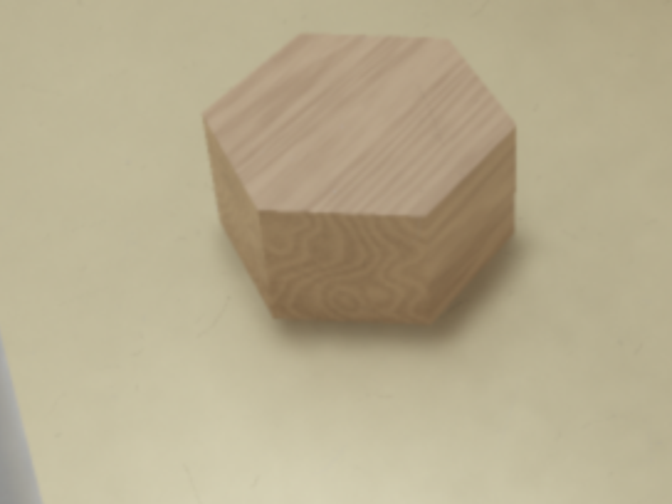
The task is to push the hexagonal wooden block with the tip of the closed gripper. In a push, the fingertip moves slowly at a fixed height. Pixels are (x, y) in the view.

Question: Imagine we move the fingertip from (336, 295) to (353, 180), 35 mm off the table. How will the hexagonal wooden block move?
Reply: It slides along with almost no turn.

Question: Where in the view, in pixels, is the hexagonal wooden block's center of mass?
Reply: (363, 174)

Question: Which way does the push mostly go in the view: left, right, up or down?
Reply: up
